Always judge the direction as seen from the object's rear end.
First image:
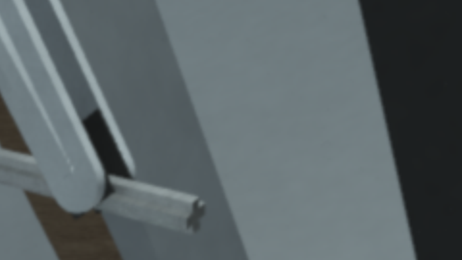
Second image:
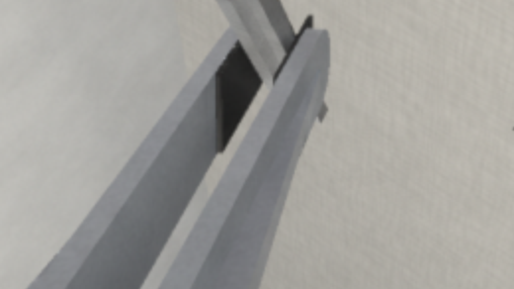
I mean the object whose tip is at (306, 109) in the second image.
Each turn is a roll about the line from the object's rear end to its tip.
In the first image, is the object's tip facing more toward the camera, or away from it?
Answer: toward
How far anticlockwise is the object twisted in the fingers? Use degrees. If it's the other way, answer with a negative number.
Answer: -17
